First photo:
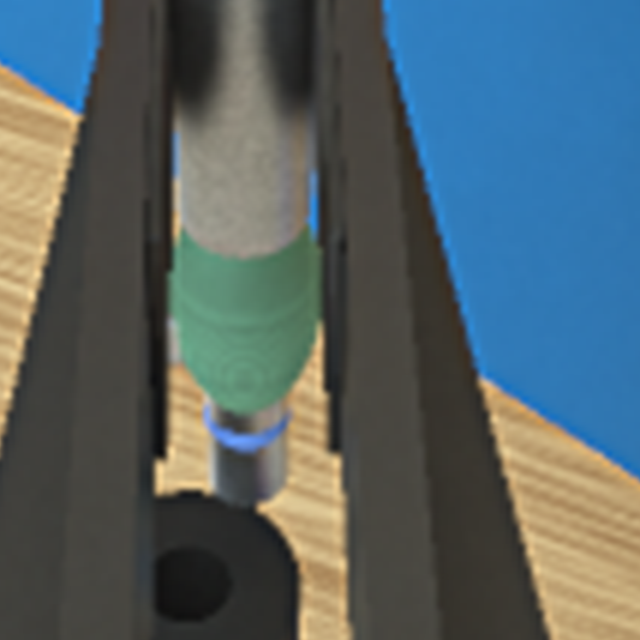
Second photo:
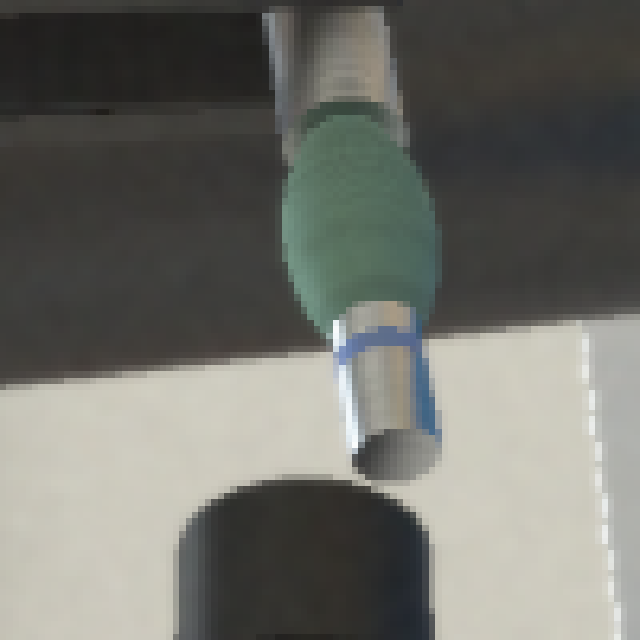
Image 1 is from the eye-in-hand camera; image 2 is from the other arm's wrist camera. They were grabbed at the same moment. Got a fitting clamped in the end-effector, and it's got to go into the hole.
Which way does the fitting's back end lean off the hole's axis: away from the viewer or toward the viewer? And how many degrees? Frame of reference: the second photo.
away, 1 degree
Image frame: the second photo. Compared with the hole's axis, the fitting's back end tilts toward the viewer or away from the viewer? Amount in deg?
away, 1 degree
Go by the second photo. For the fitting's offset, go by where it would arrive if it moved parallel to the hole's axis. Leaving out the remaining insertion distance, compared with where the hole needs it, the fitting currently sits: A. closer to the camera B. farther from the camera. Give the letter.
A
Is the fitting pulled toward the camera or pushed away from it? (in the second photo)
pulled
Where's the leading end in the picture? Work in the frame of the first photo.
(248, 470)
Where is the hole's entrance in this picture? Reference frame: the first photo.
(187, 584)
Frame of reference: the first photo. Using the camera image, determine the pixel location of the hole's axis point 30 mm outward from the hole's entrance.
(194, 264)
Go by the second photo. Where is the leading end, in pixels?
(397, 456)
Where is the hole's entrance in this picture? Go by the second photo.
(304, 552)
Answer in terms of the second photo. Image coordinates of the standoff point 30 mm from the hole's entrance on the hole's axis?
(303, 200)
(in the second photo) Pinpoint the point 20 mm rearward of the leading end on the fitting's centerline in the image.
(358, 227)
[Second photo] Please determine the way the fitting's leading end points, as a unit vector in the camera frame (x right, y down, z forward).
[0.13, 0.73, -0.67]
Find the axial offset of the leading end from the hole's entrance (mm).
4.7 mm
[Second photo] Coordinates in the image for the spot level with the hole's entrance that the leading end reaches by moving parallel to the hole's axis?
(398, 517)
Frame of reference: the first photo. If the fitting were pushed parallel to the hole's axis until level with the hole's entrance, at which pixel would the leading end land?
(246, 517)
